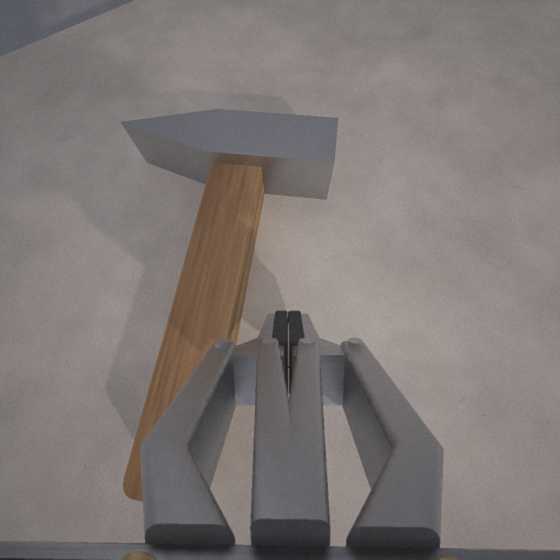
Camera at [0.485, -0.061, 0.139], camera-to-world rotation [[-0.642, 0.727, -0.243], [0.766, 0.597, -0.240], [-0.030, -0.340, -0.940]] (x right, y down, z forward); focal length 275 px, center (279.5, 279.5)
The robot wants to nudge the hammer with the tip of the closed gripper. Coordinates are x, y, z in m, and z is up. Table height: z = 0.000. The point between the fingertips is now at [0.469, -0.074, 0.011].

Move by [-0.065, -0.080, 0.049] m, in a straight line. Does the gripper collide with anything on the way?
No.

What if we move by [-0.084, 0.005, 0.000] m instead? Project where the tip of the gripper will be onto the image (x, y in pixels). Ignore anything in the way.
[396, 215]

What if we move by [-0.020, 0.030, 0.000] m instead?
[366, 340]

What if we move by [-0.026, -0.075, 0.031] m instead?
[195, 167]

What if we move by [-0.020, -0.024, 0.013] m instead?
[275, 259]

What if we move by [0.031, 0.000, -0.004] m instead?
[244, 385]
